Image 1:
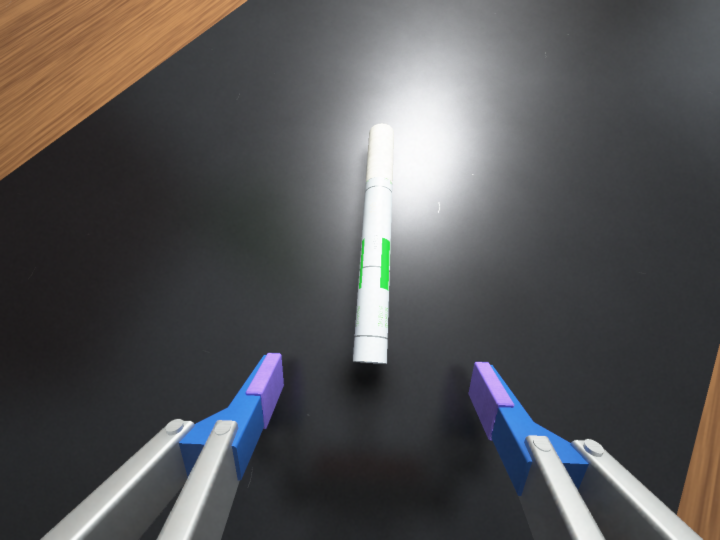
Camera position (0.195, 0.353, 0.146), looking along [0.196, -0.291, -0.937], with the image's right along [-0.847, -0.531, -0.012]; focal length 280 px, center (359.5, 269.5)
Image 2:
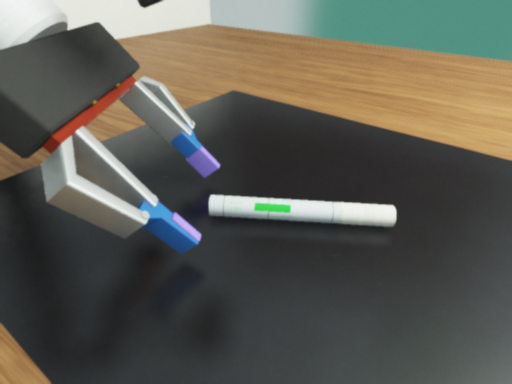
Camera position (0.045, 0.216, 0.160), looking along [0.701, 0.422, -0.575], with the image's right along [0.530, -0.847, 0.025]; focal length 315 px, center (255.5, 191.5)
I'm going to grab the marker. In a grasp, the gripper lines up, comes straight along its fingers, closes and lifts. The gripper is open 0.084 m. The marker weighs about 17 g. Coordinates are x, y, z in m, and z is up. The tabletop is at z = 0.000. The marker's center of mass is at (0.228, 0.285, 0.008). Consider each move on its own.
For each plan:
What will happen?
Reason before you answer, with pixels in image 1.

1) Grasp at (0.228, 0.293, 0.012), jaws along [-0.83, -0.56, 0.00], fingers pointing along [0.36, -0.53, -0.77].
Open fingertips: (291, 241) and (448, 235)
Their height above the table: 0.012 m
Way in: clear.
The fingers overlap it by 0.011 m from their tips.
Width at the pads: 0.015 m
Once gripped, the pads press on it about 10° from head-on.
Weight: about 17 g
Center of mass: (376, 229)
The pads can hold that.
Answer: It's held firmly, and lifts cleanly.

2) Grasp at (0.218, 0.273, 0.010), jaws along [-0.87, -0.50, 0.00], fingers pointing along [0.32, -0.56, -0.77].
Open fingertips: (328, 218) and (479, 223)
Their height above the table: 0.010 m
Way in: clear.
The fingers overlap it by 0.014 m from their tips.
Width at the pads: 0.015 m
Once gripped, the pads press on it head-on.
Weight: about 17 g
Center of mass: (376, 229)
The pads can hold that.
Answer: It's held firmly, and lifts cleanly.

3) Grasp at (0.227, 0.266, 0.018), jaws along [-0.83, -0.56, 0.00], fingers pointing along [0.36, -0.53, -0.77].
Open fingertips: (319, 198) and (474, 192)
Their height above the table: 0.018 m
Way in: clear.
The fingers overlap it by 0.004 m from their tips.
They meet a corner or a slope.
That's too steep for friction to hold.
Answer: It slips out as the fingers close.
